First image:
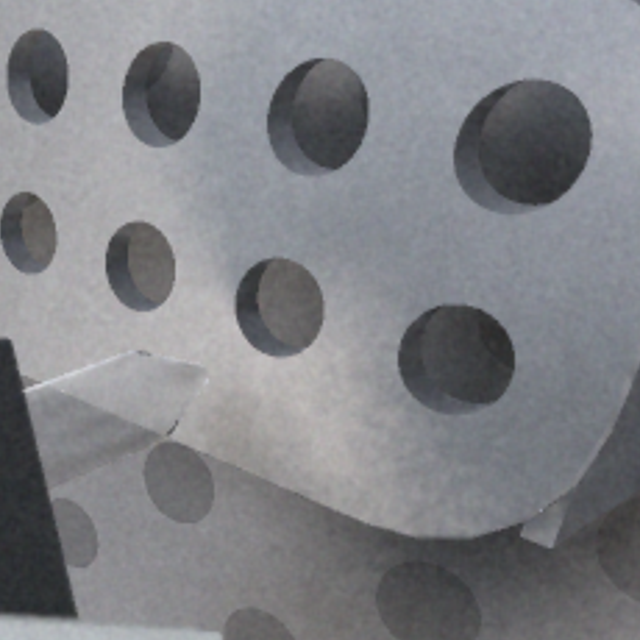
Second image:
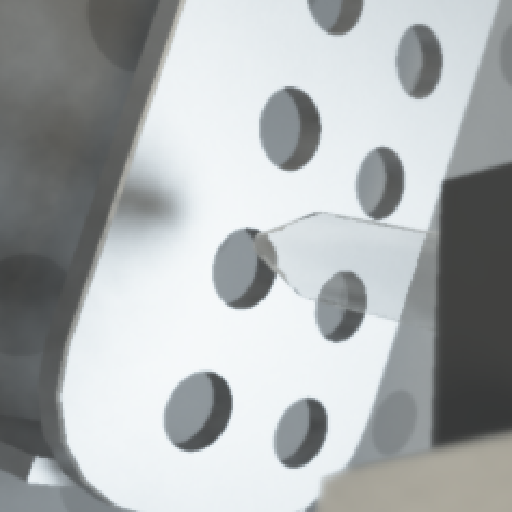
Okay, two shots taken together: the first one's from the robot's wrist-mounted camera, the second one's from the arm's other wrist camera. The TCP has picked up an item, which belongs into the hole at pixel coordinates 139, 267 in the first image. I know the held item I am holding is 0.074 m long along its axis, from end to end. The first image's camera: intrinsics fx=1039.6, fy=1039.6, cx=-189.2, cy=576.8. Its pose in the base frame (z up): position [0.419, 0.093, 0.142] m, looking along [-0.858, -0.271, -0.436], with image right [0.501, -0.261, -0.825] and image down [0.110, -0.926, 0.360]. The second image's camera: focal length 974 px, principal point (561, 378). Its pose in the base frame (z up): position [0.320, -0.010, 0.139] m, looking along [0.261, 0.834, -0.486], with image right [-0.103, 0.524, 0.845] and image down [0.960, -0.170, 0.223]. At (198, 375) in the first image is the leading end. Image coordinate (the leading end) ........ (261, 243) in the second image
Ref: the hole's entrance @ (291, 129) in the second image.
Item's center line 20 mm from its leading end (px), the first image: (68, 427)
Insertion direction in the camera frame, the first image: [0.82, -0.36, 0.44]
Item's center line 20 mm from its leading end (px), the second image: (388, 271)
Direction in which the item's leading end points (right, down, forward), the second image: [-0.85, -0.22, 0.48]
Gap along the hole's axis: 8.2 mm
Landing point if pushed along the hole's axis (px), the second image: (215, 233)
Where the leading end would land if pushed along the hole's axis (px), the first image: (246, 355)
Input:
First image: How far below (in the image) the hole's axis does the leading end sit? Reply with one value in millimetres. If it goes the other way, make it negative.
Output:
14.1
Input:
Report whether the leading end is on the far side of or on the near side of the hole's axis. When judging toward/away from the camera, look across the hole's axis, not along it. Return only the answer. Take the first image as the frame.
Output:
Near side
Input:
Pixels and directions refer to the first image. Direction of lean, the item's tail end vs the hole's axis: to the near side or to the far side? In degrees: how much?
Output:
0°
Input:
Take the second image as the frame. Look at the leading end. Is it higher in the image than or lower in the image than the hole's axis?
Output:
Lower
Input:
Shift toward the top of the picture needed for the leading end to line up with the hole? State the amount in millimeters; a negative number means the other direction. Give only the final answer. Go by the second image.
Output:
14.6
